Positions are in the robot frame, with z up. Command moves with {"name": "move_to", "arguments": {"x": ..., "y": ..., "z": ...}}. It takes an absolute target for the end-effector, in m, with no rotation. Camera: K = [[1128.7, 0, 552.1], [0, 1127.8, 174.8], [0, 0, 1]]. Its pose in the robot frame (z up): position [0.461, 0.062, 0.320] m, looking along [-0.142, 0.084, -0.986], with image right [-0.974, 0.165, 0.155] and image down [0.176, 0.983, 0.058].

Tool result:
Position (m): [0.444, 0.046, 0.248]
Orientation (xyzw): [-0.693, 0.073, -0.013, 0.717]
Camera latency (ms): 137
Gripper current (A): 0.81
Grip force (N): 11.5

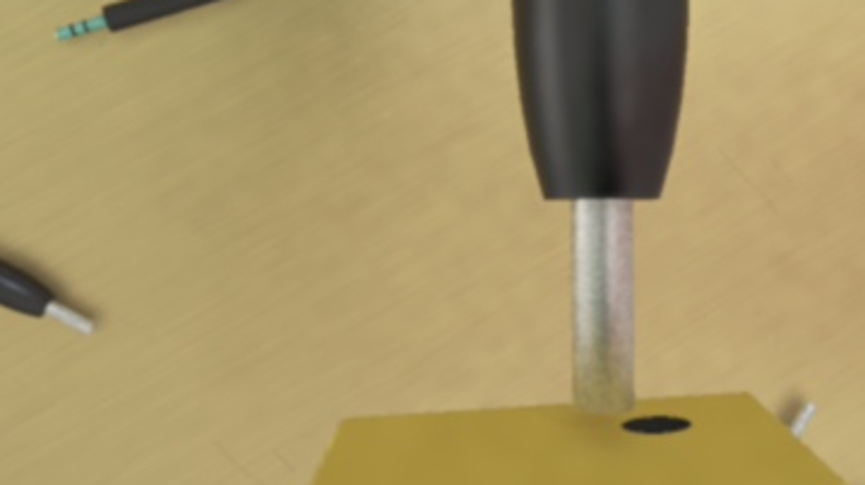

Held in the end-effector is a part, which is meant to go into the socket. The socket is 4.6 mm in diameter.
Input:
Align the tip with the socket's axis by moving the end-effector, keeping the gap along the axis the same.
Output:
{"name": "move_to", "arguments": {"x": 0.440, "y": 0.046, "z": 0.247}}
